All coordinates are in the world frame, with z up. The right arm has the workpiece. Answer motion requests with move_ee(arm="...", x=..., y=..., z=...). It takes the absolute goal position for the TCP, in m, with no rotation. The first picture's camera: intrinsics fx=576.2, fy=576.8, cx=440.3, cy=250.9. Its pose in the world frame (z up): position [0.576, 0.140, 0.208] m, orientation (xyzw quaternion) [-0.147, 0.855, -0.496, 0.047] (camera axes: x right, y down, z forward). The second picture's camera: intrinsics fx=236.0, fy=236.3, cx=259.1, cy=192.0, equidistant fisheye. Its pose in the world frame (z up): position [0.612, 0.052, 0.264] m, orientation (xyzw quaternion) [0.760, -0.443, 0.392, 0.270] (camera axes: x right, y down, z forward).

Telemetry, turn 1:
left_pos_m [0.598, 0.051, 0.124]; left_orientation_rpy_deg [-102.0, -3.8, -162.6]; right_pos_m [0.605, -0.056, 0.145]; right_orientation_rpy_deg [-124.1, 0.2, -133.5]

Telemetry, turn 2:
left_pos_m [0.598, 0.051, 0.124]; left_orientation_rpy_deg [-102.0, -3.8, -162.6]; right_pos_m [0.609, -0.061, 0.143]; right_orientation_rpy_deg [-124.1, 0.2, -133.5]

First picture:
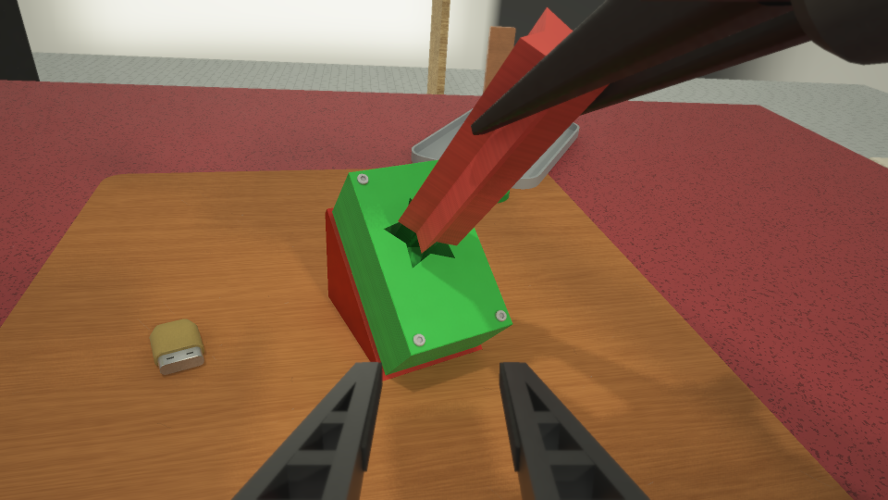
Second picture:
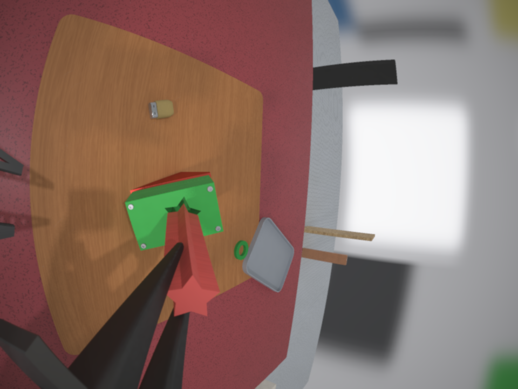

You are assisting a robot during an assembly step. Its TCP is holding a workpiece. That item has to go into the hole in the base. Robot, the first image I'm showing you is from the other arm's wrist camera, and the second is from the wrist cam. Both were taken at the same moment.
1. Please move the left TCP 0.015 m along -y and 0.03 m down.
move_ee(arm="left", x=0.598, y=0.036, z=0.094)
